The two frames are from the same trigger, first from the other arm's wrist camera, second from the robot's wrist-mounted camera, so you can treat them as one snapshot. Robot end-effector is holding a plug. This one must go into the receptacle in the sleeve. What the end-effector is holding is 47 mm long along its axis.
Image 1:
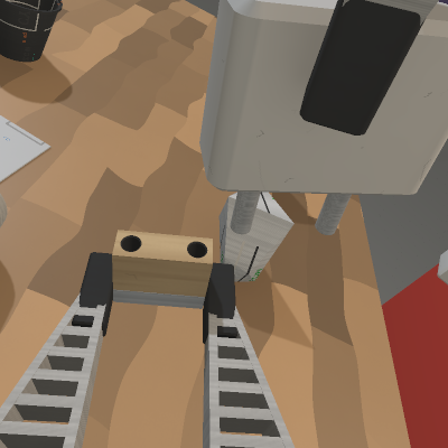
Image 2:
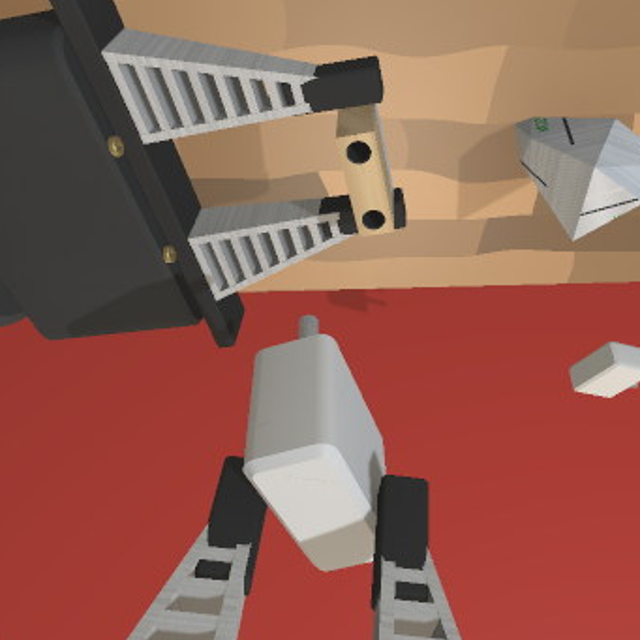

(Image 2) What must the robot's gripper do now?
Tilt the plug's back end 4° left, pivoting on its leading end. Twist it 6° clockwise, as seen from its back end. Move the plug 8.1 mm right and 28.0 mm closer to the camera. Then push it straight in.
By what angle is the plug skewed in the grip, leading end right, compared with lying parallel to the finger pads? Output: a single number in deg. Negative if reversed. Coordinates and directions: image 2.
-7
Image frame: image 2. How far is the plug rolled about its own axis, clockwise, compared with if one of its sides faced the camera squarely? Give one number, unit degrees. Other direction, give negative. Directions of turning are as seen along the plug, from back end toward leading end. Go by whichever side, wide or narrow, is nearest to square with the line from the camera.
-20
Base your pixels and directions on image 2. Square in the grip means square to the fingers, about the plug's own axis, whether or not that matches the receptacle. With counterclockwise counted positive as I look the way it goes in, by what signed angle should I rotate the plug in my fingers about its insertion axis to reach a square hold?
-24°
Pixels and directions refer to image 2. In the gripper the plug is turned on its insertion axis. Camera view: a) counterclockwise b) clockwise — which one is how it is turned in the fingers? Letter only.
a
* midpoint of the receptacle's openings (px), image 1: (164, 246)
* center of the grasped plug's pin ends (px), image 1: (282, 229)
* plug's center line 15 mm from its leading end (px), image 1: (301, 173)
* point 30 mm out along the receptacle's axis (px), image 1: (172, 166)
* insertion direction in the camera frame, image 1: [-0.12, 0.77, 0.63]
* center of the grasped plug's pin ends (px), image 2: (322, 348)
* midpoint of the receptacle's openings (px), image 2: (366, 187)
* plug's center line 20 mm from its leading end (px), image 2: (323, 411)
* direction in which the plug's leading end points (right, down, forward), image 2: [-0.07, -0.65, 0.75]
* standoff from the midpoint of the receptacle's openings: 28.5 mm
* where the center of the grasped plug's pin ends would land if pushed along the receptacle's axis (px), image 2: (329, 275)
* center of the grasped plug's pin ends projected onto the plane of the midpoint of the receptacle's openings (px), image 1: (254, 301)
